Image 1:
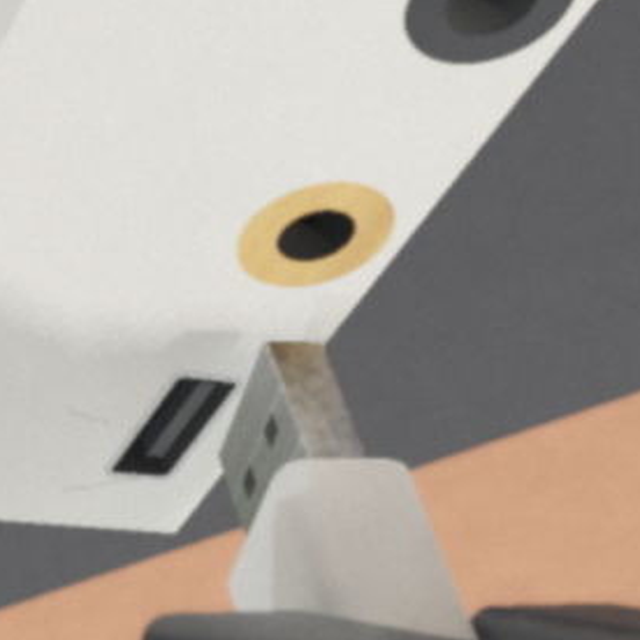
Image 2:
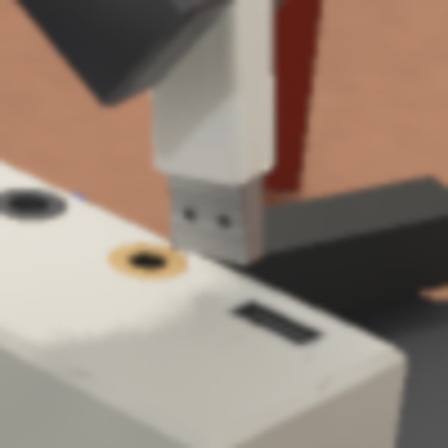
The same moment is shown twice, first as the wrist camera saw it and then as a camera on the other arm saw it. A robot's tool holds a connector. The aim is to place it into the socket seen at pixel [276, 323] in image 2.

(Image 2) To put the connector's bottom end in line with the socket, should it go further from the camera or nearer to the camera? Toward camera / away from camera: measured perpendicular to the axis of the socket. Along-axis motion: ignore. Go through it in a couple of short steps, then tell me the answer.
Image 2: tip at [217, 252], socket at [276, 323]
Image 1: tip at [268, 398], socket at [172, 427]
Let g be the gap along the axis, d the offset away from image 2's camera, and s the offset to the right in image 2
s ≈ -8.8 mm
In image 2 it looks 8.5 mm out along the axis: 0.89 g + 0.46 d + 0.01 s = 8.5
In image 1 it looks 7.1 mm across the axis (right is positive): 1.0 d + 0.06 s = 7.1
Solving: g = 5.7 mm, d = 7.6 mm
Answer: nearer
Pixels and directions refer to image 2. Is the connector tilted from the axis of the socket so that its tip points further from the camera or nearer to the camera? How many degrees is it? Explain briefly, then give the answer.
If it were straight, the connector would be seen about 64° from end-on
It's seen about 68° from end-on
Its tail end leans 68 - 64 = 4° further from the camera, so its tip points nearer to the camera
Answer: nearer, 4°
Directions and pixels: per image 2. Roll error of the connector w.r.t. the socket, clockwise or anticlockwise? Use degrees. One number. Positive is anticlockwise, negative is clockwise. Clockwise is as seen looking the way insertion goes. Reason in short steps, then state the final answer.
Across its tip, its midline runs from [179, 244] to [255, 260]
Matched to the socket, that would run from [183, 242] to [251, 262]
So it's rolled about 9° anticlockwise
Answer: 9
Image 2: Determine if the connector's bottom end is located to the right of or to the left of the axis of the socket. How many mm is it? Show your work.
Tip at [217, 252], socket at [276, 323]
Gap along the axis ≈ 5.6 mm
Pushed straight in, it lands at [213, 289]
Its miss has a component of 66.3 px to the left
Scale that way ≈ 7.51 px/mm
Offset = 66.3 / 7.51 = 8.8 mm
Answer: left, 8.8 mm
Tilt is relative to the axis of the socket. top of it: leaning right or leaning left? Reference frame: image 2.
left
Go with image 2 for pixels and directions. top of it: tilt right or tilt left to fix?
right
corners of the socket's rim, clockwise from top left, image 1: [178, 375], [239, 382], [166, 476], [108, 471]
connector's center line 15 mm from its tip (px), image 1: [327, 557]
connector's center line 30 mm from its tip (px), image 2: [209, 35]
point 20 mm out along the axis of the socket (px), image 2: [292, 185]
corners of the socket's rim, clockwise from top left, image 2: [227, 311], [252, 300], [325, 334], [301, 346]
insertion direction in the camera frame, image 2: [-0.08, 0.87, 0.48]
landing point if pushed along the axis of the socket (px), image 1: [250, 336]
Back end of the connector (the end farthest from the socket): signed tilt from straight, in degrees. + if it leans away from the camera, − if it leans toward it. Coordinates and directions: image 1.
-7°
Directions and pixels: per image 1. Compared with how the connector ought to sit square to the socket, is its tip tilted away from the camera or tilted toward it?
Away from the camera
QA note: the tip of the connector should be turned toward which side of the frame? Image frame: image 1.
Right
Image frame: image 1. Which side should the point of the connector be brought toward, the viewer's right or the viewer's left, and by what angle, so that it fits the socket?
The viewer's right, 3°
